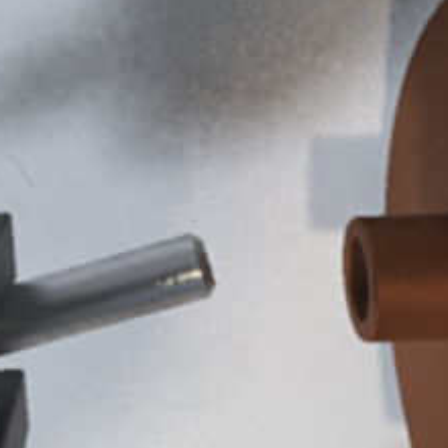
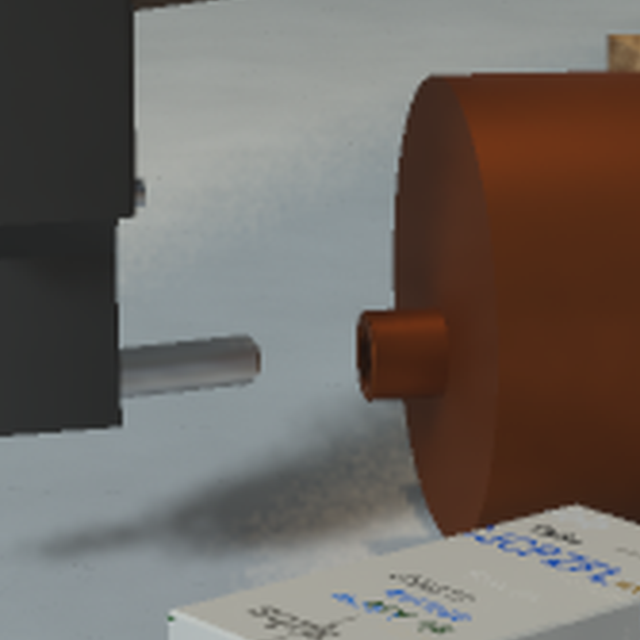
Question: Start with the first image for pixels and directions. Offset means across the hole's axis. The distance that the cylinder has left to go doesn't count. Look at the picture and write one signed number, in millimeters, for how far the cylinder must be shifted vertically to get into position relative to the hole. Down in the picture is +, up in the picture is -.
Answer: +2.7 mm

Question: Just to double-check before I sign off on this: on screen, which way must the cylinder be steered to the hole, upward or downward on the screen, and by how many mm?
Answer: Downward, 2.7 mm

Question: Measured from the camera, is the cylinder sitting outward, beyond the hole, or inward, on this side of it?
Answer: Inward

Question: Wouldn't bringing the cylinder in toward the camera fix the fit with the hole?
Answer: No

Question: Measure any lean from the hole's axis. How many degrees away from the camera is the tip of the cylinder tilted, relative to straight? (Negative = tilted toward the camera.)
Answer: -5.8°

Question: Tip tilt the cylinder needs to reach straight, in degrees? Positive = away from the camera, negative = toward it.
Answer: +5.8°

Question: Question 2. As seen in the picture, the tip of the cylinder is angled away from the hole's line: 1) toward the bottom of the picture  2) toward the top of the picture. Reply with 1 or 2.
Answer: 2

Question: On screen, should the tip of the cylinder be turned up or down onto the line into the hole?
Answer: down

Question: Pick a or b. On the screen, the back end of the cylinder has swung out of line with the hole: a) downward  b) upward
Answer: a
